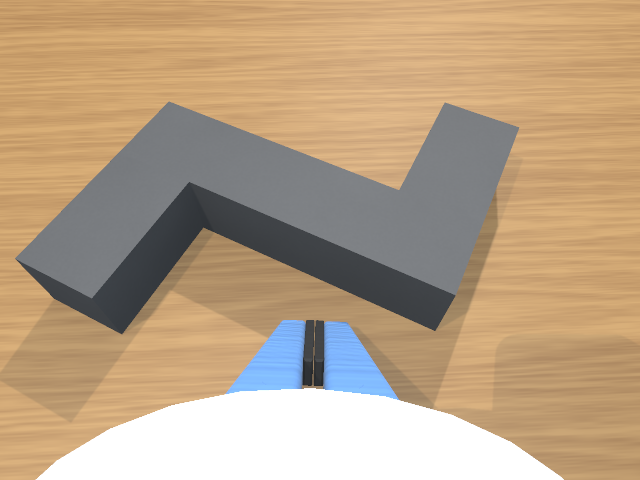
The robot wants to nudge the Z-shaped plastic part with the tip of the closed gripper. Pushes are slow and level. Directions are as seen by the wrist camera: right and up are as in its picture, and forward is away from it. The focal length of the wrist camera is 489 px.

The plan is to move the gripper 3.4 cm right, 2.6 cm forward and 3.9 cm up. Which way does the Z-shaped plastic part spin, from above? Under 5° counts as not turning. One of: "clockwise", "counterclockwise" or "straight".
counterclockwise
